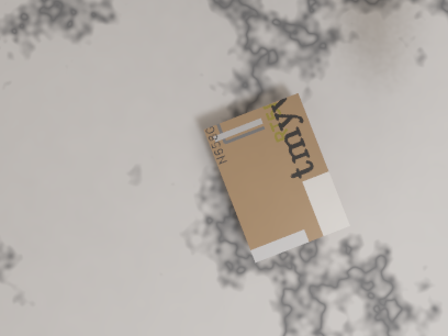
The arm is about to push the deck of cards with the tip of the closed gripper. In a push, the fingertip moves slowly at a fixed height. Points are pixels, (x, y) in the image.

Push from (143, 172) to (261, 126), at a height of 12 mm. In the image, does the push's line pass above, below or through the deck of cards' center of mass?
Above it

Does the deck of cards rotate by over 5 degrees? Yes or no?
Yes
